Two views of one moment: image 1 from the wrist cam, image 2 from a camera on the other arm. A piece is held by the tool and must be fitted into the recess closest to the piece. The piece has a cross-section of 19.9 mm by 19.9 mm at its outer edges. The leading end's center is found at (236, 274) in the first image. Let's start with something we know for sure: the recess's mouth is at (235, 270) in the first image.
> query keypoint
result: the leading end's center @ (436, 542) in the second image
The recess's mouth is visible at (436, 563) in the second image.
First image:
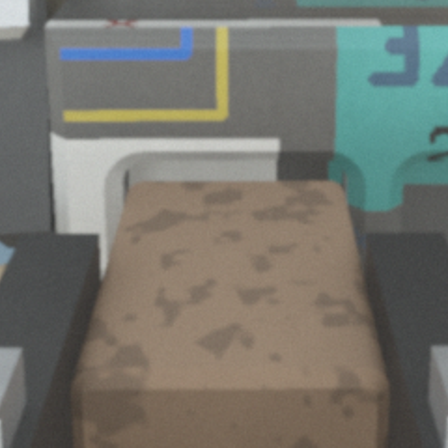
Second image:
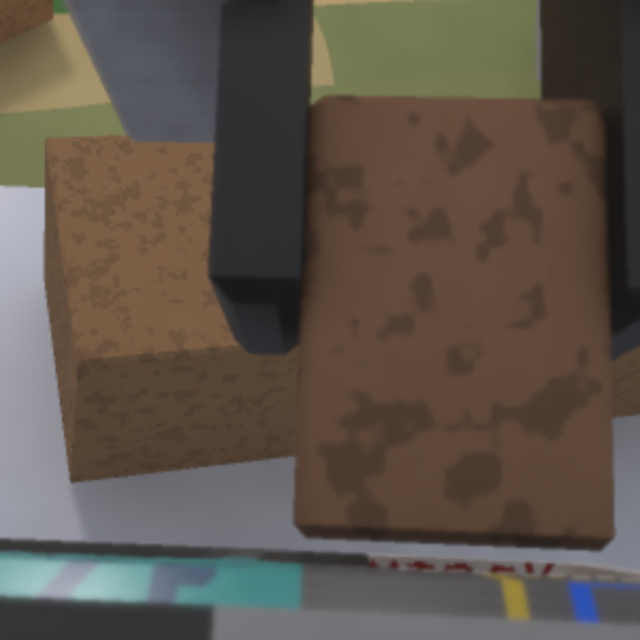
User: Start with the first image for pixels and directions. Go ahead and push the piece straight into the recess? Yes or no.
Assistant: Yes. It's lined up and straight, so push it straight in.
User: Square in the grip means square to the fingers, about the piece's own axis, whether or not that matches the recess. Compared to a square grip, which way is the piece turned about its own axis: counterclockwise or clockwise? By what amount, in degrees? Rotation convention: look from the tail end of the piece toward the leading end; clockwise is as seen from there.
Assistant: 0.0 deg
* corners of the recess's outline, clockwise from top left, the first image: (119, 167), (349, 166), (344, 366), (127, 368)
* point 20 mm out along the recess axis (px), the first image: (232, 407)
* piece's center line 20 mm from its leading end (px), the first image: (233, 415)
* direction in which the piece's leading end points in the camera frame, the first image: [-0.01, -0.25, 0.97]
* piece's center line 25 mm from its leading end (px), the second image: (439, 200)
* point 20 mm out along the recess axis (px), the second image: (438, 286)
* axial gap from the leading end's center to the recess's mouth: 1 mm
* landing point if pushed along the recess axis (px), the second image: (435, 563)
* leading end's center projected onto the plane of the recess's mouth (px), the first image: (236, 266)
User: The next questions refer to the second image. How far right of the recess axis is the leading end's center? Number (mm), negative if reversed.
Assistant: 0
